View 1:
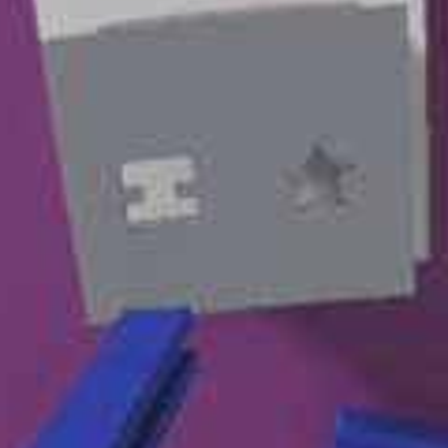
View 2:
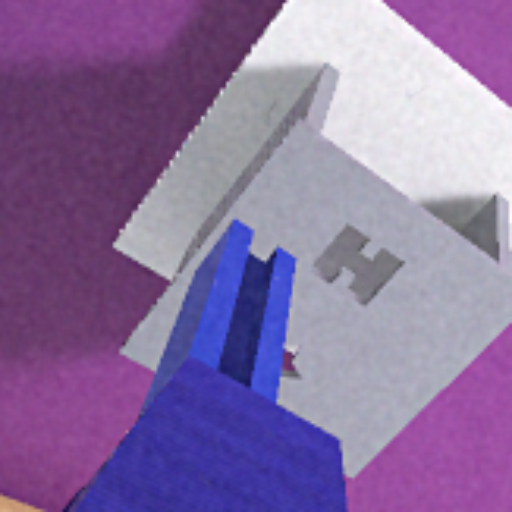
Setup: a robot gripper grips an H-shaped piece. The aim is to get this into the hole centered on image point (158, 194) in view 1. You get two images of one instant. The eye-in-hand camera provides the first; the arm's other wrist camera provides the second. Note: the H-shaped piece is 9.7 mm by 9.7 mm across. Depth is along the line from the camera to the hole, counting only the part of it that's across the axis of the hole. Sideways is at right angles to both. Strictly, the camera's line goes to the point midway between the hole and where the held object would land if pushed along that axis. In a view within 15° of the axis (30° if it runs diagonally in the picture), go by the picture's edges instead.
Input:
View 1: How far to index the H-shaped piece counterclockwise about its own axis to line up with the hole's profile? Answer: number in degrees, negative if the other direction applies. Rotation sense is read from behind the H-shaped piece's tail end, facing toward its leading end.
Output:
0.0
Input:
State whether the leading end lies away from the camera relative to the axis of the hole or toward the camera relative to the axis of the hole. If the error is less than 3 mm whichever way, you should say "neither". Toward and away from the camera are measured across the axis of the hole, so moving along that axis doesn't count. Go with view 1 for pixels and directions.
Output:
away
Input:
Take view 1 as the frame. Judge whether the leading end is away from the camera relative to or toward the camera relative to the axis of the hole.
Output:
away
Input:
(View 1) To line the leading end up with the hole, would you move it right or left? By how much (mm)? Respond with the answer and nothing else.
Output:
6 mm left
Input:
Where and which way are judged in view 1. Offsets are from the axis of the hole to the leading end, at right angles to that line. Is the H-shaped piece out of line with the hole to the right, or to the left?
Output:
right
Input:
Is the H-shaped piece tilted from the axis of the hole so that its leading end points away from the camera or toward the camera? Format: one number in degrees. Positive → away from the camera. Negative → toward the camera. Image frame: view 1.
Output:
-5.3
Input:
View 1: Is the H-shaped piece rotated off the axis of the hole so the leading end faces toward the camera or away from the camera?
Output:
toward
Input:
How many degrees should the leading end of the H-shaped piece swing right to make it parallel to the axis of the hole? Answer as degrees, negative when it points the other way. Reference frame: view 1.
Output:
-10.8
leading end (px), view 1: x=162, y=338
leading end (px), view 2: x=246, y=265
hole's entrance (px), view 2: x=356, y=266
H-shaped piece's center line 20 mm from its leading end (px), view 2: x=230, y=323
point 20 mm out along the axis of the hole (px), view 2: x=342, y=337
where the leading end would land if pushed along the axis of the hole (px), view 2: x=267, y=207
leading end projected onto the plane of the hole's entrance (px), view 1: x=171, y=291
